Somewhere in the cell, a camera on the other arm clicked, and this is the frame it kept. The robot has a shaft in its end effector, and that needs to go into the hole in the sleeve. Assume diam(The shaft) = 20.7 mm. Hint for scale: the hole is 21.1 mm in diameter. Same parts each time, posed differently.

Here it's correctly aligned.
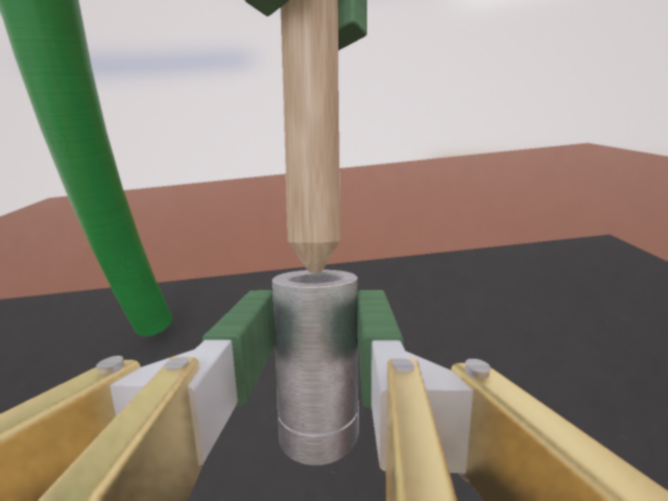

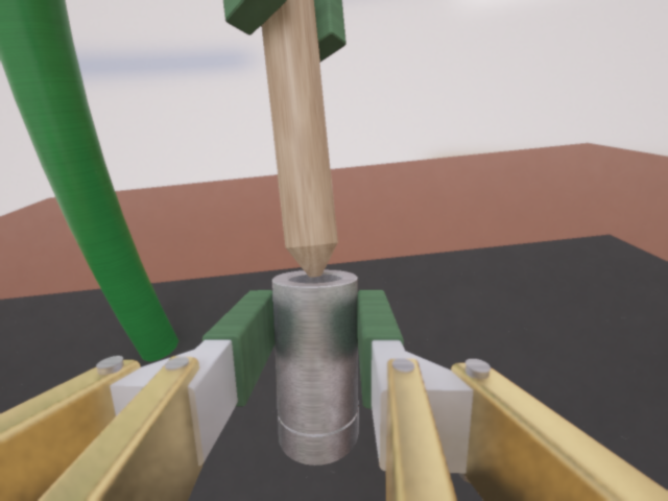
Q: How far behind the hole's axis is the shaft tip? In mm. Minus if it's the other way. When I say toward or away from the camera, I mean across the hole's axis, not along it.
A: 0.0
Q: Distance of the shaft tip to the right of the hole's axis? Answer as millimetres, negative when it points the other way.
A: 0.0
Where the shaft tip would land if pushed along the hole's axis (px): [315, 276]
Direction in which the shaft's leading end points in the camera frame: [0.10, 0.99, 0.05]

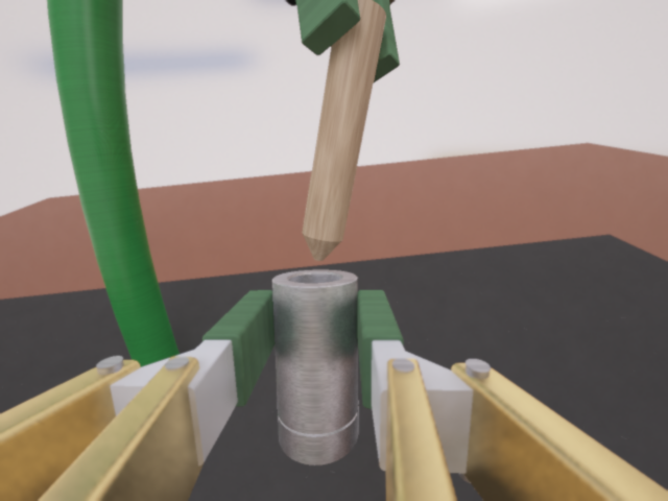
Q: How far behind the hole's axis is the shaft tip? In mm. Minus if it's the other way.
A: +31.7
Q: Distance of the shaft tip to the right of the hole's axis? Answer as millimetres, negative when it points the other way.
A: +1.7
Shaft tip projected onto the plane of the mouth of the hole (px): [318, 264]
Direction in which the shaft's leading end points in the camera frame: [-0.18, 0.95, 0.25]

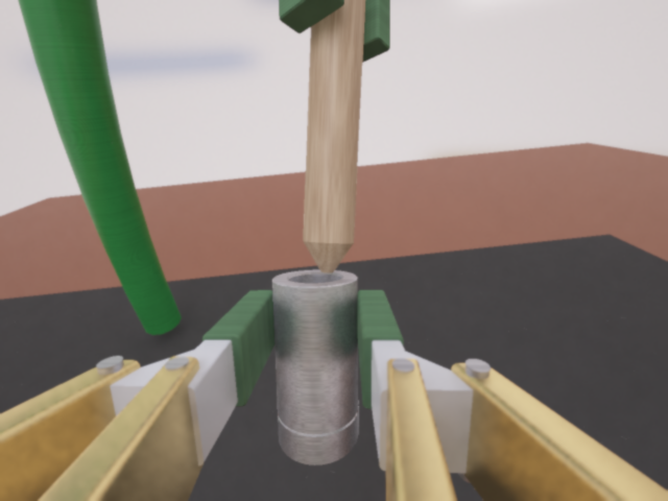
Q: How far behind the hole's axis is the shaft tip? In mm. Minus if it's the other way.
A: +3.9
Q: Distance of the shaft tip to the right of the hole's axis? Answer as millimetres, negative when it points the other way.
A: +4.9
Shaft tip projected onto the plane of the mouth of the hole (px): [327, 274]
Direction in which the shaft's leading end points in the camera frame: [-0.04, 1.00, 0.07]

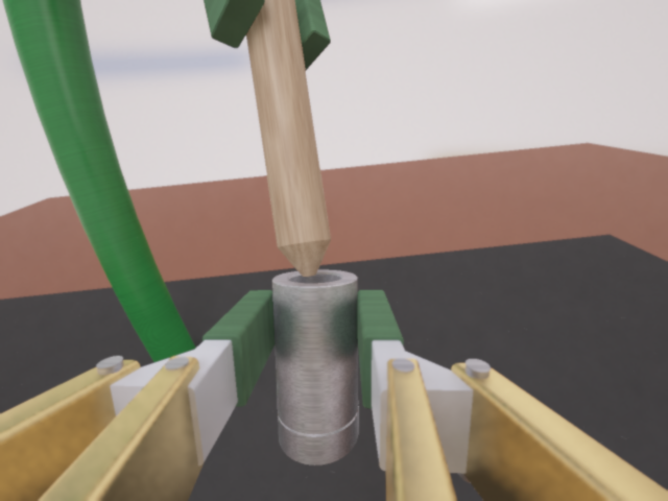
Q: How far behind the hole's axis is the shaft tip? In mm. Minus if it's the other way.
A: -2.9
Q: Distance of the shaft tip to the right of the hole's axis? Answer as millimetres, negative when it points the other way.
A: -2.3
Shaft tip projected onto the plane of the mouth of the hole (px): [309, 278]
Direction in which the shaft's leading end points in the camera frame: [0.15, 0.99, -0.01]

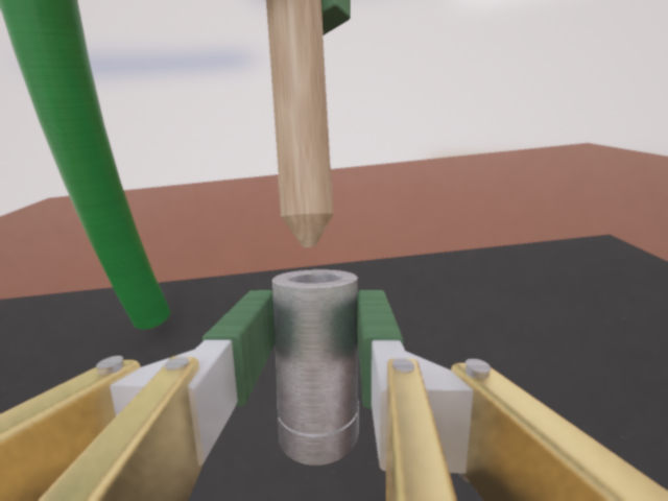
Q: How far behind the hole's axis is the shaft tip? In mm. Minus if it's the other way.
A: +2.1
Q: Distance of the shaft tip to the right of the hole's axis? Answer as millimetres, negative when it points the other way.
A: -2.0
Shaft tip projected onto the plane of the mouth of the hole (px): [310, 276]
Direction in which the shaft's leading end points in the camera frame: [0.06, 1.00, 0.06]

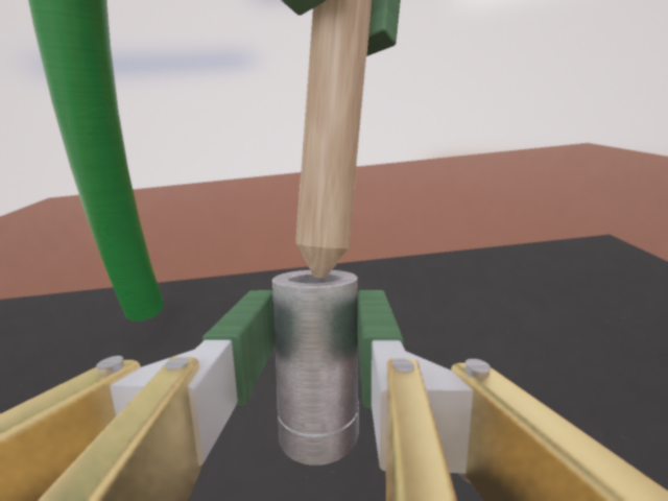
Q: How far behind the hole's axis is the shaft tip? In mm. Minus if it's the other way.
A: -1.8
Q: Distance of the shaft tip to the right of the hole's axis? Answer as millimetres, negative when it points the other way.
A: +1.8
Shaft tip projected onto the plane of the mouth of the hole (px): [319, 277]
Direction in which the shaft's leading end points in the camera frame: [-0.09, 0.99, 0.09]

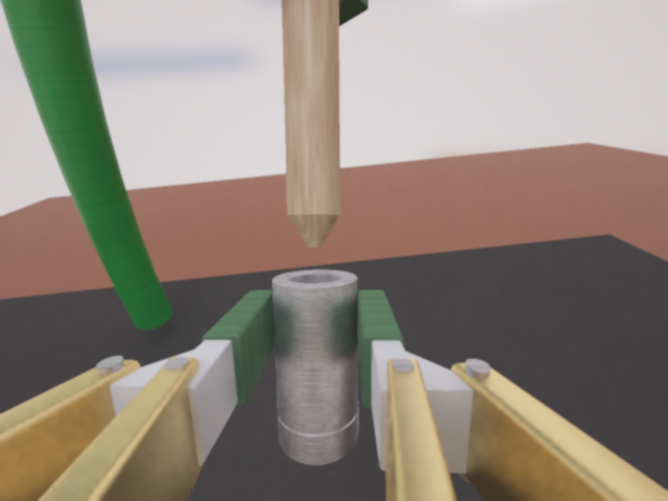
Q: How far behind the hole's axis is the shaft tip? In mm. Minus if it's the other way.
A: 0.0
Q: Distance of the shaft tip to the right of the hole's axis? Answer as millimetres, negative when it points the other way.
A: 0.0
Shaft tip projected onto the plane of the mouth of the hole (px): [315, 276]
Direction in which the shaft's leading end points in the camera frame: [0.01, 1.00, 0.10]
